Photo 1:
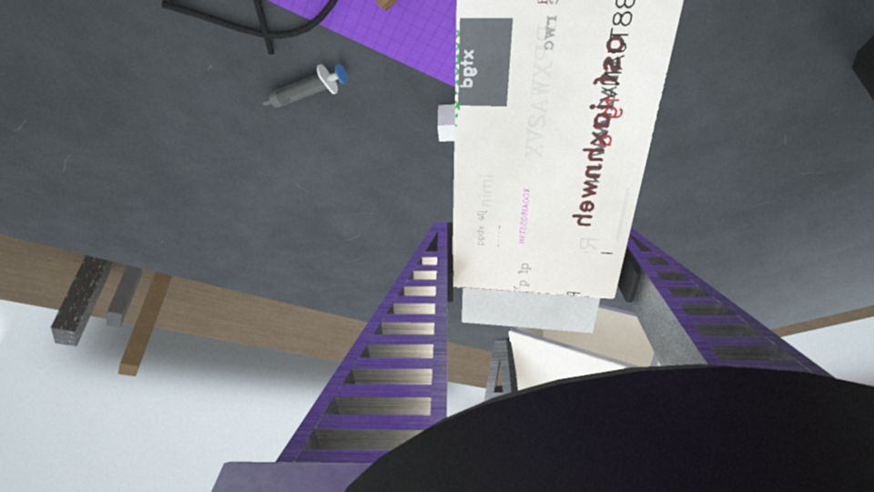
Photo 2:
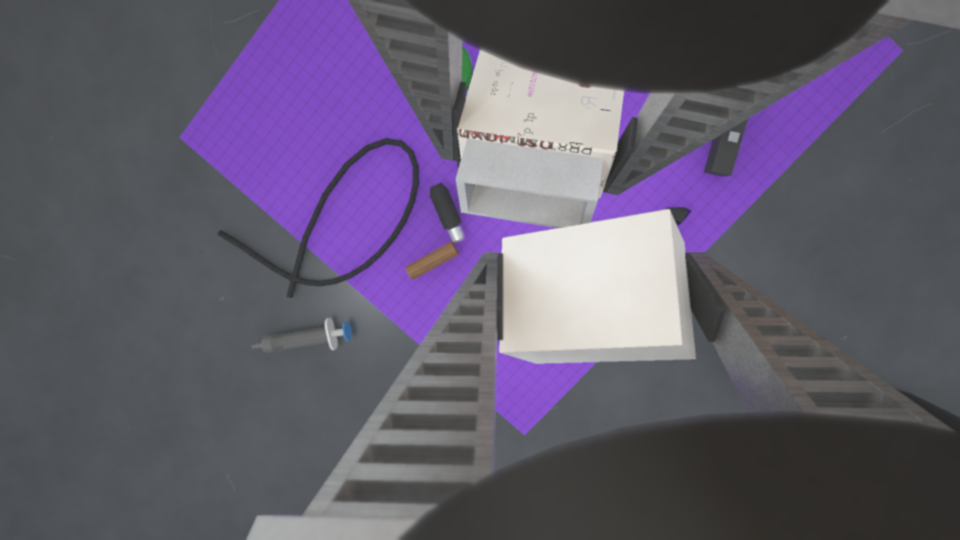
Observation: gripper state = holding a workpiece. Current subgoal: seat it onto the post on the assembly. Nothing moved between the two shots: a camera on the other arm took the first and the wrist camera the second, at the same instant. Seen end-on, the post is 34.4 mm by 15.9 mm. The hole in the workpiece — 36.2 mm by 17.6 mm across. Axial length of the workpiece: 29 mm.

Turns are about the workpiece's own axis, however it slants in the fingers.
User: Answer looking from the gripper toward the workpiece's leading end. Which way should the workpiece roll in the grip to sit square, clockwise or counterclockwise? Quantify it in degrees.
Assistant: clockwise, 27.2°
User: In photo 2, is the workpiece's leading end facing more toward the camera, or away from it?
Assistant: away
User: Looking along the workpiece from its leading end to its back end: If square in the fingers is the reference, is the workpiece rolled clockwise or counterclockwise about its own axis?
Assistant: clockwise
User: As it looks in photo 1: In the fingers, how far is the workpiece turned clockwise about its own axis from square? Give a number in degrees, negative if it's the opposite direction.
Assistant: 27.2
